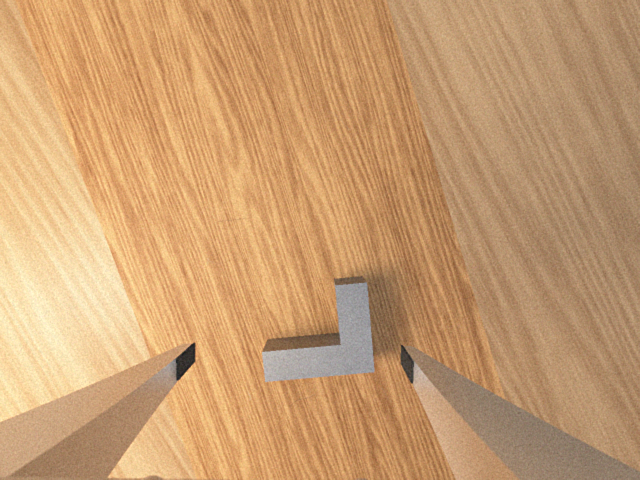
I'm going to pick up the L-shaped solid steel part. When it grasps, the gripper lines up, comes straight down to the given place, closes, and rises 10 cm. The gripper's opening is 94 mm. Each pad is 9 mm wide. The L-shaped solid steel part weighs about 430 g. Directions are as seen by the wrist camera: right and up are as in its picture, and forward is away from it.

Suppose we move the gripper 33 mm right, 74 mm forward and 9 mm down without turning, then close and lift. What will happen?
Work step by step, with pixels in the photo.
Open fingertips: [284, 326] and [420, 328]
Their height above the table: 15 mm
Way in: clear.
The fingers overlap it by 7 mm from their tips.
Width at the pads: 22 mm
Once gripped, the pads press on it about 5° from head-on.
Weight: about 430 g
Center of mass: [330, 338], 20 mm horizontally from the middle of where it's gripped
The pads can hold that.
Answer: It's held firmly, and lifts cleanly.
